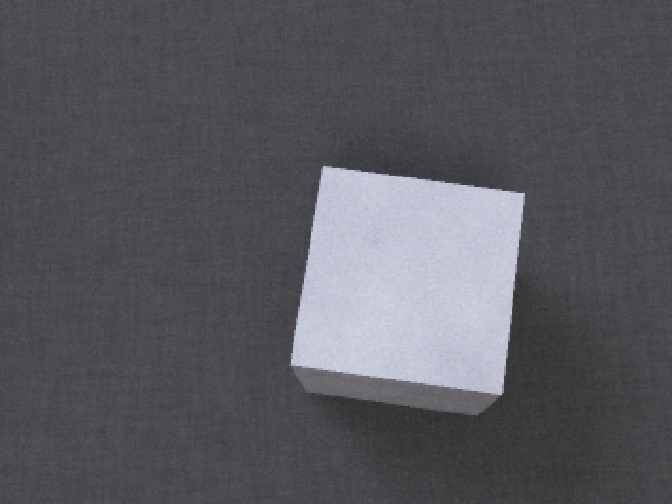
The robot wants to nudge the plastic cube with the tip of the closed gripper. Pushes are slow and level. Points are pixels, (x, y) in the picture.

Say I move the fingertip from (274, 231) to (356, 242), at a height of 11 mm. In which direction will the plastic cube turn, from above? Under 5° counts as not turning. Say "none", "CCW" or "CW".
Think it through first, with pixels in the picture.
In the picture, it goes mostly right.
The center of mass is at (406, 301). Projected to the push's height, it's at (404, 313).
The push's line passes above the center of mass.
Pushing right, above the center of mass, turns it clockwise.
Answer: CW
